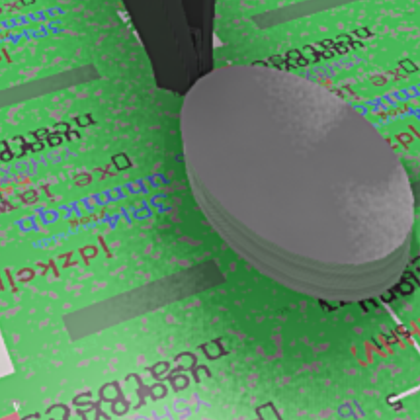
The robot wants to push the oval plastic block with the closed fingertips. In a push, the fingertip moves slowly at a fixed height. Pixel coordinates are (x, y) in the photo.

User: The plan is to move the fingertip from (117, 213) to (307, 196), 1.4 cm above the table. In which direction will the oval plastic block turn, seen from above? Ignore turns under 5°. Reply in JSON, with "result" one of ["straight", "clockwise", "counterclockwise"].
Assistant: {"result": "counterclockwise"}
